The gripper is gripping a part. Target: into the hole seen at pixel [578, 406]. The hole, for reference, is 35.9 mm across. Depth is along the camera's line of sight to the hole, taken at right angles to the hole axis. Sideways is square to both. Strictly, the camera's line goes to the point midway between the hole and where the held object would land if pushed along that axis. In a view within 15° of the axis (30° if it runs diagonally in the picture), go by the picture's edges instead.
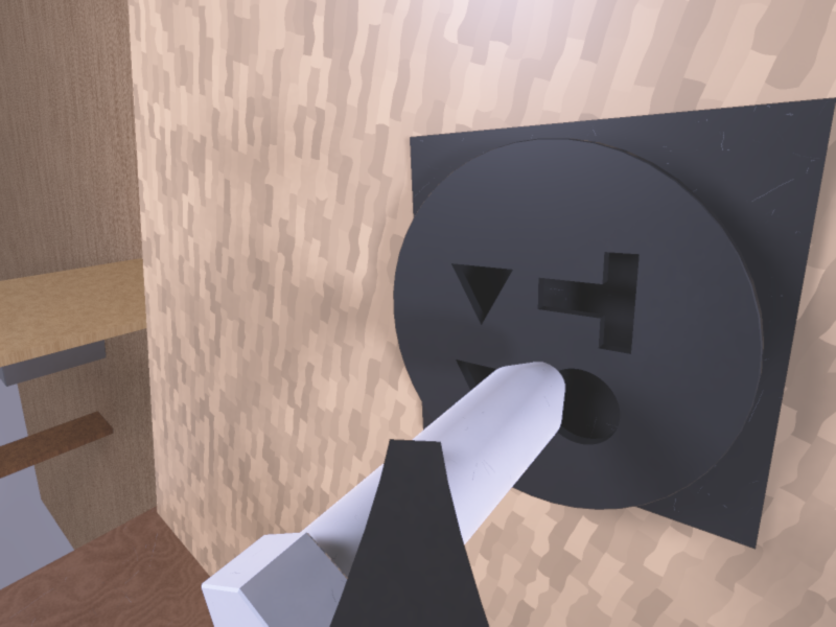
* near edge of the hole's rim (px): (605, 382)
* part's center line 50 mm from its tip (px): (475, 450)
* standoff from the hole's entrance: 30 mm
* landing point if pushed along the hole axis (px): (572, 358)
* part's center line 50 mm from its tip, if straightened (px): (475, 439)
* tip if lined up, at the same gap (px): (550, 436)
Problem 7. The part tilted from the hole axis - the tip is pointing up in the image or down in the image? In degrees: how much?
up, 3 degrees
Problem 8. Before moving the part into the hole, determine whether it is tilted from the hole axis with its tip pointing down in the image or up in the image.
up
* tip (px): (543, 382)
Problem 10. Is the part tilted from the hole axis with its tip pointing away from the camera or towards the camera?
towards
